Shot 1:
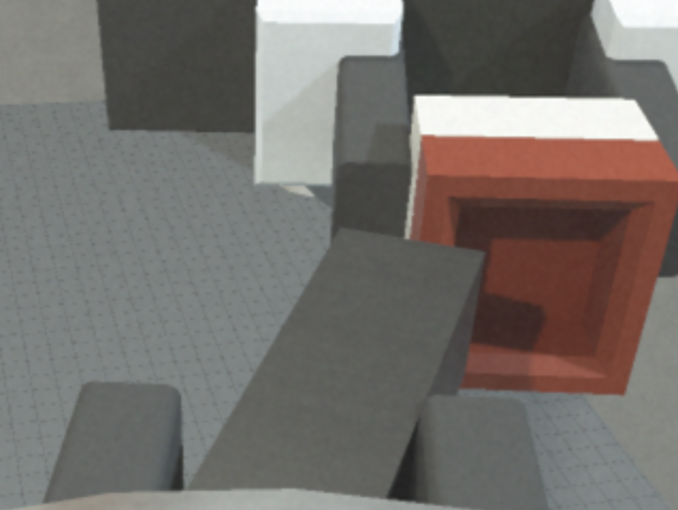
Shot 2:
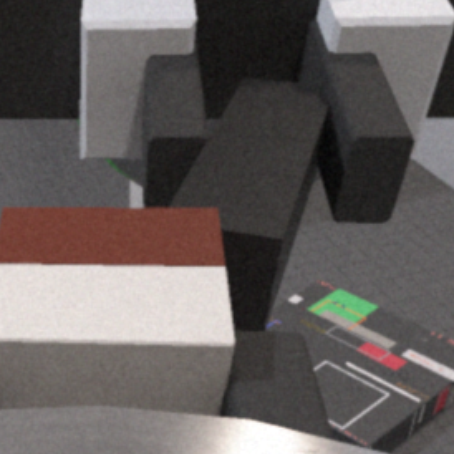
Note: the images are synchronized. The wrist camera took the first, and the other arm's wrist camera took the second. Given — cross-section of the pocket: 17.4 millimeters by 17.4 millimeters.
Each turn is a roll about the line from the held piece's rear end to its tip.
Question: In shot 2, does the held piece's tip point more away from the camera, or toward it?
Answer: toward
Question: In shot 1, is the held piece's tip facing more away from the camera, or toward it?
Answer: away
